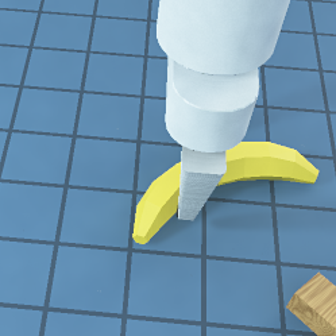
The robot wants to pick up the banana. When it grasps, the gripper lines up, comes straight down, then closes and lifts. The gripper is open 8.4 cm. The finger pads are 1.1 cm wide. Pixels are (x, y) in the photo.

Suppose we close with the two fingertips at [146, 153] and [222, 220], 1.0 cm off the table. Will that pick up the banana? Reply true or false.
true
